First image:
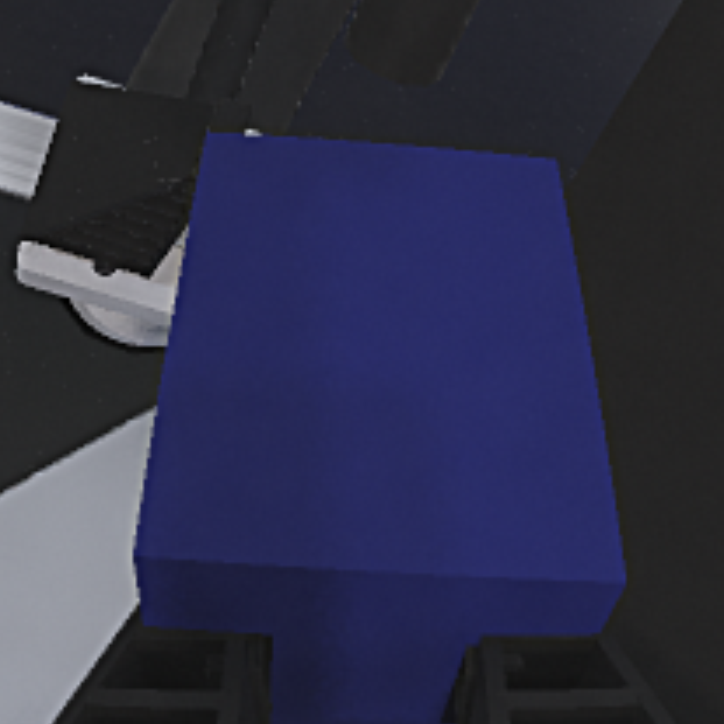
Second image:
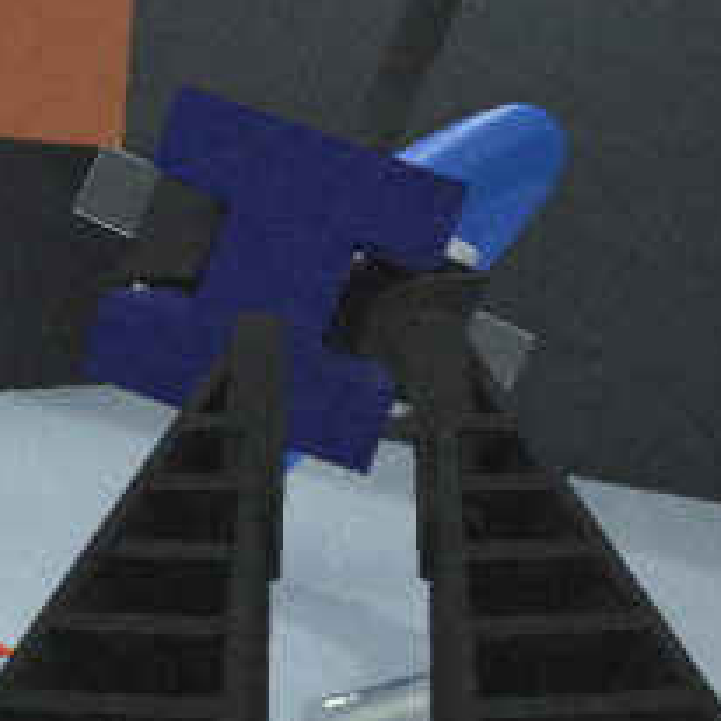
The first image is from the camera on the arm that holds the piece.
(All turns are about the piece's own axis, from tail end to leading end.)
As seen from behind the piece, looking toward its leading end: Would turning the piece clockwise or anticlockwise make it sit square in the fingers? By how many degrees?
anticlockwise, 5 degrees
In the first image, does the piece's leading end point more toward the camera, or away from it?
away
